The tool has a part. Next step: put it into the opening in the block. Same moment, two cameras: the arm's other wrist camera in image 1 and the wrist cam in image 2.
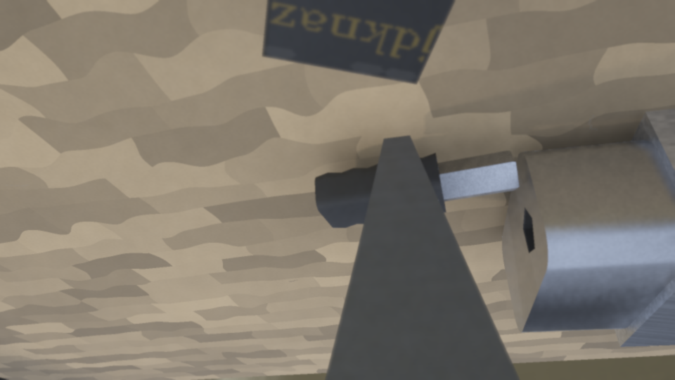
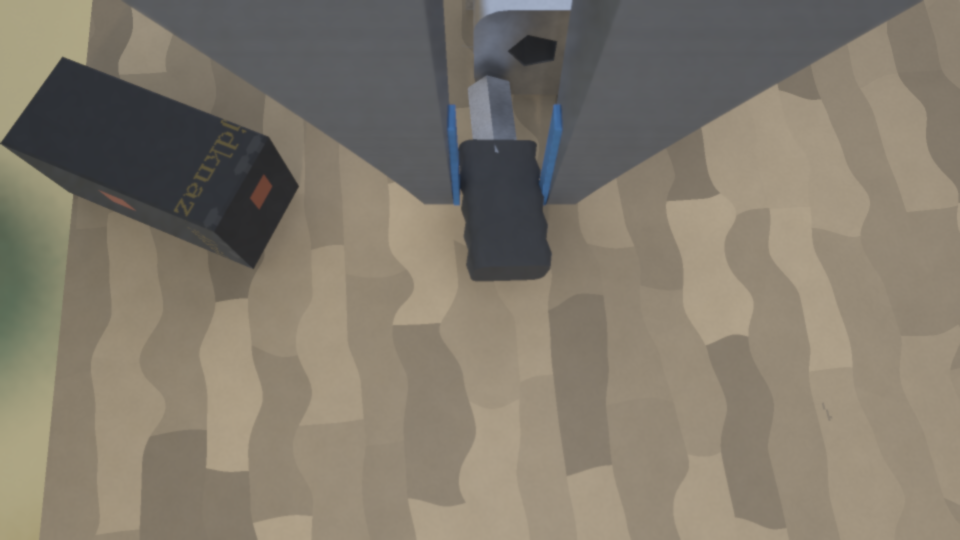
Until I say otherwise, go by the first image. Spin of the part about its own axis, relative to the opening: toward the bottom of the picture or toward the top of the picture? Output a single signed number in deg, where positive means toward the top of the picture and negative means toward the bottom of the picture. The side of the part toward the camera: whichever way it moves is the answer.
-10.3
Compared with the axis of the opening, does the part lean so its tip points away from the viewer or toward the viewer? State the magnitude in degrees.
toward, 3.5 deg
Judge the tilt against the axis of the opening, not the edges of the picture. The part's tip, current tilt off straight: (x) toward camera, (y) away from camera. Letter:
x
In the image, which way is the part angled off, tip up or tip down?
Tip up
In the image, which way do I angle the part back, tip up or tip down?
Tip down
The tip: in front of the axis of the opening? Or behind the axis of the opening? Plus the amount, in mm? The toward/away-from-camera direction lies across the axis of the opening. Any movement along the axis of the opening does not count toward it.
in front, 2 mm
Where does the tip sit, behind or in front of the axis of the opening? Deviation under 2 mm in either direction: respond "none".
in front
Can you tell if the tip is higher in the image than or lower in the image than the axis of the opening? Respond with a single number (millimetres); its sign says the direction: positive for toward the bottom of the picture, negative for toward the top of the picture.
-14
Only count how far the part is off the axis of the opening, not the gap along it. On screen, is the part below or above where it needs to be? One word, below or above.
above
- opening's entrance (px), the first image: (528, 231)
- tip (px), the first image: (514, 171)
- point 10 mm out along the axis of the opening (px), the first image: (484, 234)
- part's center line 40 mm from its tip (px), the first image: (347, 199)
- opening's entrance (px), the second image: (534, 51)
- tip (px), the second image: (489, 87)
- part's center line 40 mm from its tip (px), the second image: (507, 247)
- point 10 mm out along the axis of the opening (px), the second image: (535, 91)
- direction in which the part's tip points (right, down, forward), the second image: [-0.09, -0.94, 0.33]
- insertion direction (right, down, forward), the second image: [0.00, -0.95, 0.31]
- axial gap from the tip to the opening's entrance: 2 mm
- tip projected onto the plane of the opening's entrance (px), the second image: (489, 79)
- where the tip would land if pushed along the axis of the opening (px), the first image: (524, 170)
